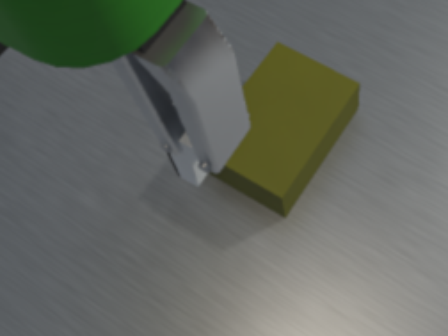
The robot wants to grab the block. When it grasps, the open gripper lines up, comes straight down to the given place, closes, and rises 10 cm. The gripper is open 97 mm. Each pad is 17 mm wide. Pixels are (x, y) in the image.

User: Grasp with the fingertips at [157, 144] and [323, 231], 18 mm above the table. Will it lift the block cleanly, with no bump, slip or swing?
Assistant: Yes.
